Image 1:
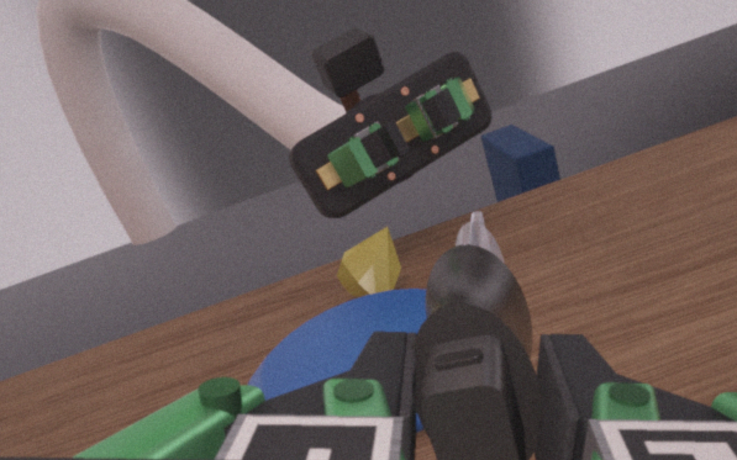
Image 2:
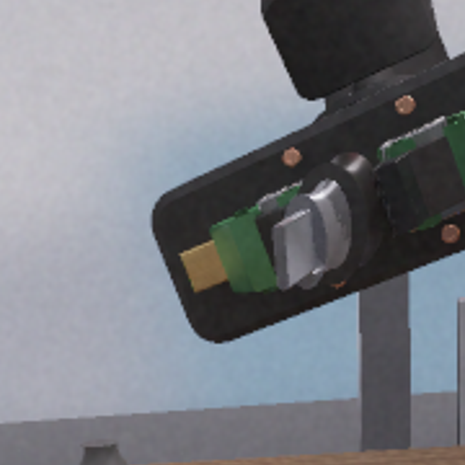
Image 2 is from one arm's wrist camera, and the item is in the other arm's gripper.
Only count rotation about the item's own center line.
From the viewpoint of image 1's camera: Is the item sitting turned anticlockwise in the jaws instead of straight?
yes
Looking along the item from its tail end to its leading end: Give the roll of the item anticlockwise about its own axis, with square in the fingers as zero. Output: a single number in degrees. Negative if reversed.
16
